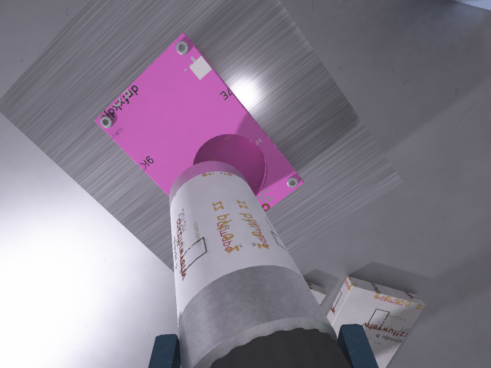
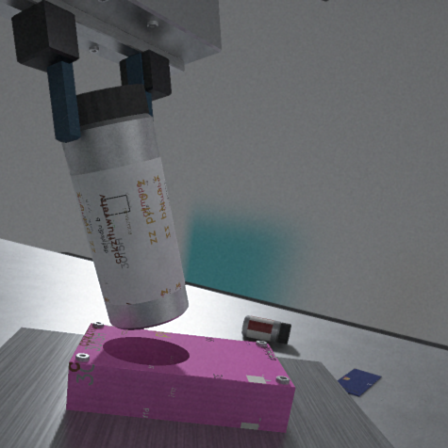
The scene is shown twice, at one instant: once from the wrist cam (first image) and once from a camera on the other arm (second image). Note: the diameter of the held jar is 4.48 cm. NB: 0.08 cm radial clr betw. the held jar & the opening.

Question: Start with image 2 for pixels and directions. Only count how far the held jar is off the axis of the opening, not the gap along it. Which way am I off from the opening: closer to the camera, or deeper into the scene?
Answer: Deeper into the scene.
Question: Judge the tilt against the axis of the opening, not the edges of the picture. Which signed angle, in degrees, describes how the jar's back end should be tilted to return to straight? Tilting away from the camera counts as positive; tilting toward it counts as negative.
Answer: +5°
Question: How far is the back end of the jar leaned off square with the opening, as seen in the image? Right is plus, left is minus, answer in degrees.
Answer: -18°
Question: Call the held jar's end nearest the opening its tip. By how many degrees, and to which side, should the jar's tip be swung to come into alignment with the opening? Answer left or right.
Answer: 18 degrees, left
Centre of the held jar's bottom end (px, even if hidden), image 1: (209, 195)
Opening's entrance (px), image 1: (230, 171)
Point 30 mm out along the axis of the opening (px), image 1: (227, 187)
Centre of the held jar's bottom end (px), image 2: (149, 315)
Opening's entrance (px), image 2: (146, 350)
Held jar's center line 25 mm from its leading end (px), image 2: (139, 271)
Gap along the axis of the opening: 15 mm
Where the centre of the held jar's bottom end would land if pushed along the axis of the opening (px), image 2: (146, 341)
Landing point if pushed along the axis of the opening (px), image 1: (212, 186)
